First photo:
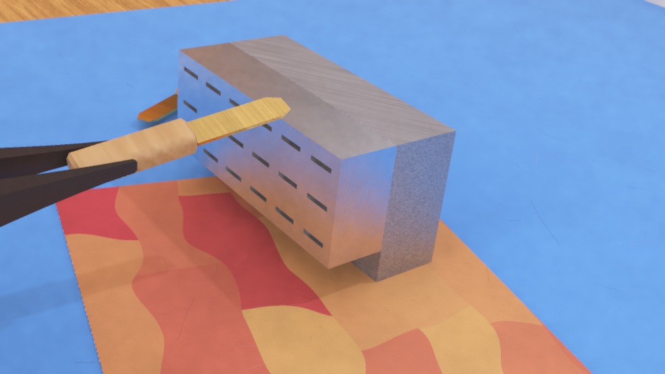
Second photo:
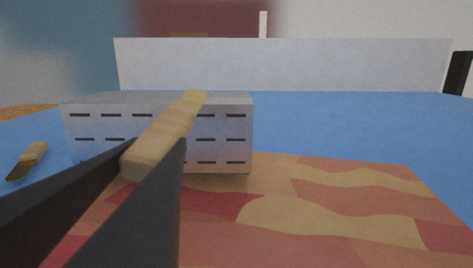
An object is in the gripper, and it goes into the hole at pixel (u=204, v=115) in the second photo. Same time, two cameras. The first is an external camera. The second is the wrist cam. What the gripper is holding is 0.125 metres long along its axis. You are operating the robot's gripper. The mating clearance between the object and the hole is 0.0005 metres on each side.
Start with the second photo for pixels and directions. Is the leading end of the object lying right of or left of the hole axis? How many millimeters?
3.5 mm left
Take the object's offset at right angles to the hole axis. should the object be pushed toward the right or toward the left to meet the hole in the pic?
toward the right
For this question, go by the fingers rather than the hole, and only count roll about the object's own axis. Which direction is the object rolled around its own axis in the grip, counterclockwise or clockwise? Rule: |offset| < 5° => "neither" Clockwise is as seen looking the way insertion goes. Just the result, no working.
Clockwise
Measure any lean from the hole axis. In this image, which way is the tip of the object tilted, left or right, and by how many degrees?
Right, 4 degrees
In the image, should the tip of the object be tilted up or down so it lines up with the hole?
down
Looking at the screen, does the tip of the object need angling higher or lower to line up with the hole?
Lower
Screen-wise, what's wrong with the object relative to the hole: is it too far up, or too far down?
It's too far up on the screen.
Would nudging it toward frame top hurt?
Yes
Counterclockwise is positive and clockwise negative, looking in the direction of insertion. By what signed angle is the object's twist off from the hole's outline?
-12°
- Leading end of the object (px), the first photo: (285, 103)
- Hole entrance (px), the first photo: (290, 143)
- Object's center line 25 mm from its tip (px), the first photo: (246, 116)
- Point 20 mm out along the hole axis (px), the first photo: (262, 149)
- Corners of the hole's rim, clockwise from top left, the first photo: (281, 134), (300, 147), (300, 152), (281, 139)
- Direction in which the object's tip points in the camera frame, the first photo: [0.84, -0.32, 0.44]
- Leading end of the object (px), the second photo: (199, 90)
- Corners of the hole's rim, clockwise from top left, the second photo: (194, 113), (214, 113), (214, 117), (194, 116)
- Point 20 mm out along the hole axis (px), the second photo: (201, 120)
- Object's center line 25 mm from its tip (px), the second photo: (193, 99)
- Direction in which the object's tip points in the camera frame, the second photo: [0.07, -0.45, 0.89]
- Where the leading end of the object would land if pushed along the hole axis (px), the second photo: (199, 89)
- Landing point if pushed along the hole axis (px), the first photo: (290, 102)
